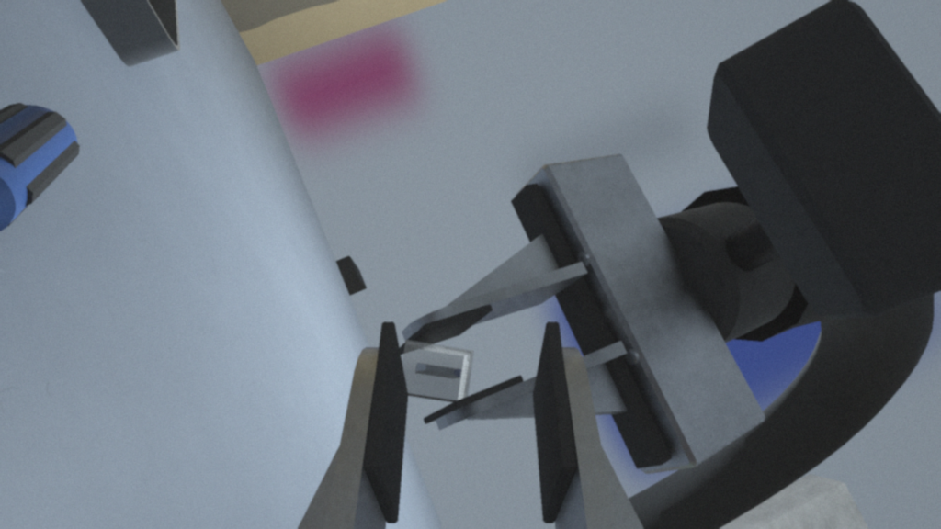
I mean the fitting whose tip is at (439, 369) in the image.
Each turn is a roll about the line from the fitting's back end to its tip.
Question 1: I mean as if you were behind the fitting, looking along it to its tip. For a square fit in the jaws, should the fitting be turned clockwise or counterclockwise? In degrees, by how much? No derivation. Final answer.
clockwise, 31 degrees
